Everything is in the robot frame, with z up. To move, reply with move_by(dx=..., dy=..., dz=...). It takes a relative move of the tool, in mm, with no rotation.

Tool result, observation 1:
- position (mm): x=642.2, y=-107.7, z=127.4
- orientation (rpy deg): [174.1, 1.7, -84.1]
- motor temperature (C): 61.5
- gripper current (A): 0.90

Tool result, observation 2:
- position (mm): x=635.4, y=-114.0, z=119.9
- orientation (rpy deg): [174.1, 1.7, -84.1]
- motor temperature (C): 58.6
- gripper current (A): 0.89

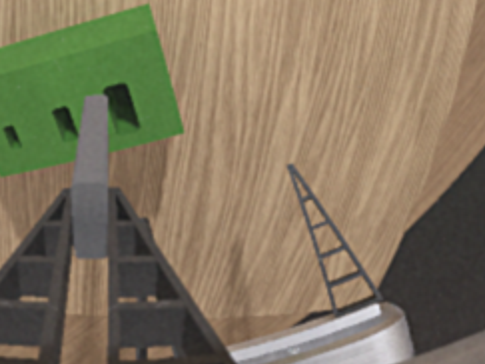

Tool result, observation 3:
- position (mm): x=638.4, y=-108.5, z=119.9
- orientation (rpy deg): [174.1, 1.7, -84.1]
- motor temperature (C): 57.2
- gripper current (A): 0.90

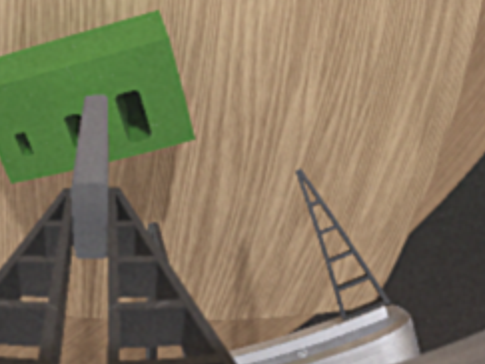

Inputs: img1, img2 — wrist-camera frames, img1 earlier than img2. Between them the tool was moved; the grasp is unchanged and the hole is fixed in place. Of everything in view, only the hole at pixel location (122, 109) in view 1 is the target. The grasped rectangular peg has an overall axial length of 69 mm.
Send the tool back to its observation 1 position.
move_by(dx=3.8, dy=0.8, dz=7.5)
